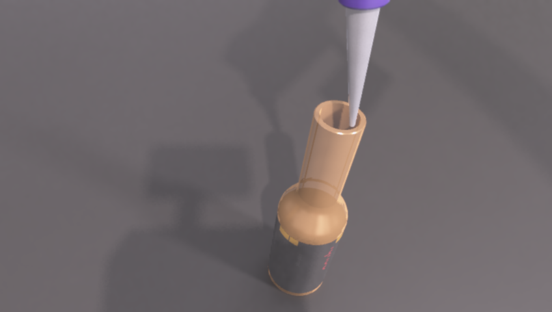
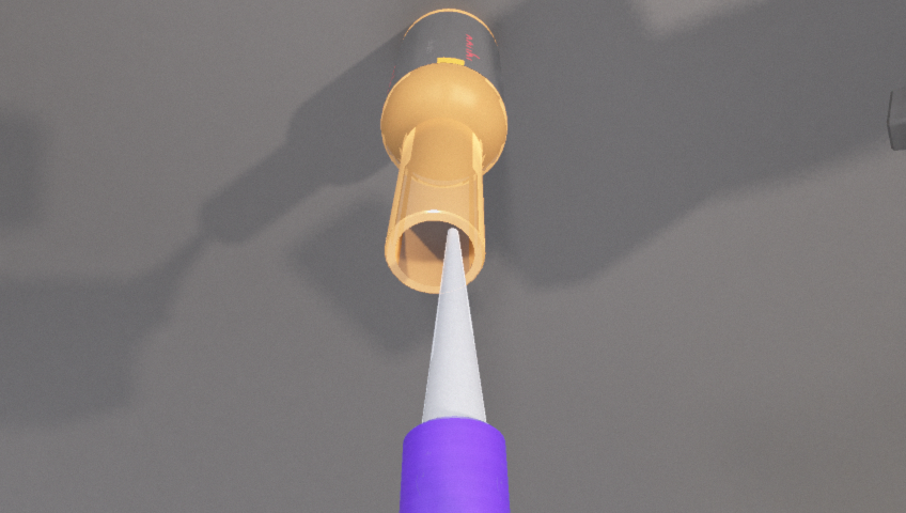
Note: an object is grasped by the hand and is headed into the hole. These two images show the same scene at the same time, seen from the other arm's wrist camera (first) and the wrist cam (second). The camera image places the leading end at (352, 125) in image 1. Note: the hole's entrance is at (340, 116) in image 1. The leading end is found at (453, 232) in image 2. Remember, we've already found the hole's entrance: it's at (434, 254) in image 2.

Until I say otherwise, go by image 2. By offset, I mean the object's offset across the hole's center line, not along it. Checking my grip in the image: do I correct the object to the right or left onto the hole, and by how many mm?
Left, 3.9 mm
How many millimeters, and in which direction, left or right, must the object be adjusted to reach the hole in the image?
3.9 mm, left
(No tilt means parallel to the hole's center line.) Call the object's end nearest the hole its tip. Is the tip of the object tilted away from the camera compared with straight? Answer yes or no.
no
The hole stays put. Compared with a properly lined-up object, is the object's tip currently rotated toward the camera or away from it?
The tip is rotated 10° toward the camera.
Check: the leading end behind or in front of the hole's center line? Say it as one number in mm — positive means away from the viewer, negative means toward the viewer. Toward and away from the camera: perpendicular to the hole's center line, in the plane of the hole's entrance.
-7.5
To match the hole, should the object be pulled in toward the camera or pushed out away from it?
Pushed out
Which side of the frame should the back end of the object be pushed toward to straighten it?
Left
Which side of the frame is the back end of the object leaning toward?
Right
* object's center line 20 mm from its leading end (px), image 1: (355, 85)
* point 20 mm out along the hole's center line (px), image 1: (350, 79)
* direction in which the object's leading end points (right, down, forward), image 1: [0.06, 0.74, 0.67]
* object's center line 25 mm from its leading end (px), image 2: (453, 315)
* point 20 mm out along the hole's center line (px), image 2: (430, 307)
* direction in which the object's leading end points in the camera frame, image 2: [0.00, -0.70, 0.71]
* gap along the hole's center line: 1.5 mm
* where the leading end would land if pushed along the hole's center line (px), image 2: (453, 228)
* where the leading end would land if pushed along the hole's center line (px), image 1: (351, 127)
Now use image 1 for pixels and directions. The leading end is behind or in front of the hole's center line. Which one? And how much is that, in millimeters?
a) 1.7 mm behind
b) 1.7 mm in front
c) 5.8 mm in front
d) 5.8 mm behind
c
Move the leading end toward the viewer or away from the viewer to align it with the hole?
away
